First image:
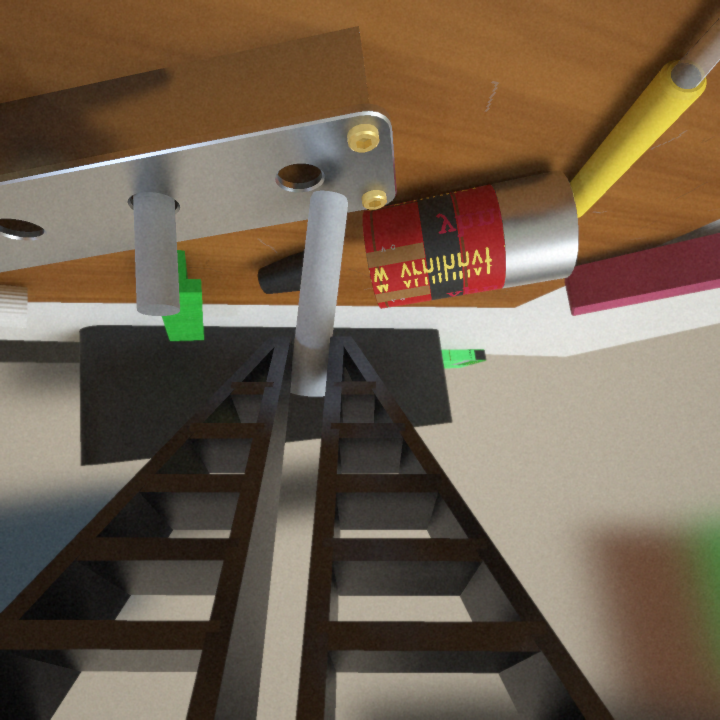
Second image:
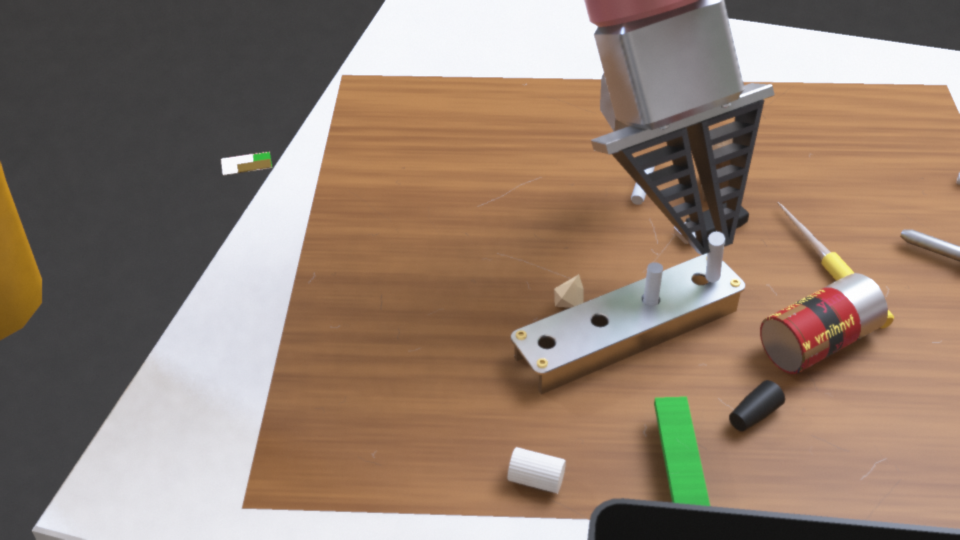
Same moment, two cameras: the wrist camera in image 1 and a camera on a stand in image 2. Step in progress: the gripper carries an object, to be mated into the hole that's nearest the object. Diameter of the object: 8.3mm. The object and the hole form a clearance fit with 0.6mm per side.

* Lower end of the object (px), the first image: [329, 196]
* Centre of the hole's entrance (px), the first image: [300, 178]
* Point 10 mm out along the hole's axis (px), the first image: [304, 222]
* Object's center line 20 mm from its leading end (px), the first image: [319, 288]
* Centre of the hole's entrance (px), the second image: [700, 279]
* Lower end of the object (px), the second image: [713, 276]
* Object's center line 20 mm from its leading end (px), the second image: [714, 259]
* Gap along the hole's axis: 3 mm
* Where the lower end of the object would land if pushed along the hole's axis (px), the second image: [712, 280]
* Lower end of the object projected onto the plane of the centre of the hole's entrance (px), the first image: [328, 184]
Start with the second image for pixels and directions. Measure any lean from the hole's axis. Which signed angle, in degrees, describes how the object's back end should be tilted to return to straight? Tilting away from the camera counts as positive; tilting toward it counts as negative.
+19°
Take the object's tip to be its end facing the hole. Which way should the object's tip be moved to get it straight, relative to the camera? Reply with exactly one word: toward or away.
toward
